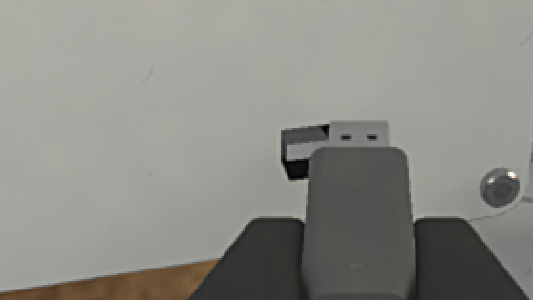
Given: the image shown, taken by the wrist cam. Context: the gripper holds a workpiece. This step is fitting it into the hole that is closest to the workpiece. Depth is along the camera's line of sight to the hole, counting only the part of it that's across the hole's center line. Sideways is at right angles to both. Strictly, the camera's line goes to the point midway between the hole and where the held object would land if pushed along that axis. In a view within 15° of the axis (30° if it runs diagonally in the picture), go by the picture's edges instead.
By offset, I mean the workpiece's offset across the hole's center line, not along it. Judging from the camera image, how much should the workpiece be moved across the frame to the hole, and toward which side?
6 mm toward the left

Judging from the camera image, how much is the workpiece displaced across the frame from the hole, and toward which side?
6 mm toward the right

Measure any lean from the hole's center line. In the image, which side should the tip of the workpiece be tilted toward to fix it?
Left

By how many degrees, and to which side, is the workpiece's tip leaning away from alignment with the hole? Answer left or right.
16.0 degrees, right

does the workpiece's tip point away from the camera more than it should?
yes

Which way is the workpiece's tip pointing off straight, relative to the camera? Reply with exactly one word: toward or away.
away

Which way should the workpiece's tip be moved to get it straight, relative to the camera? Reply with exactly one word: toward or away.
toward
